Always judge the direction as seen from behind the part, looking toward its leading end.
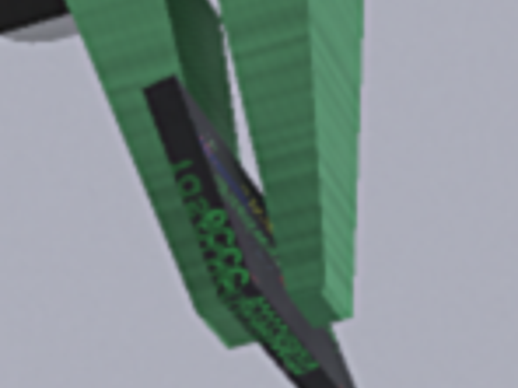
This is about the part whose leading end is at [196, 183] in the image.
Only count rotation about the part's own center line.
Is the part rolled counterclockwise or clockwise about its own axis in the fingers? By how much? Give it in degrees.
9° clockwise
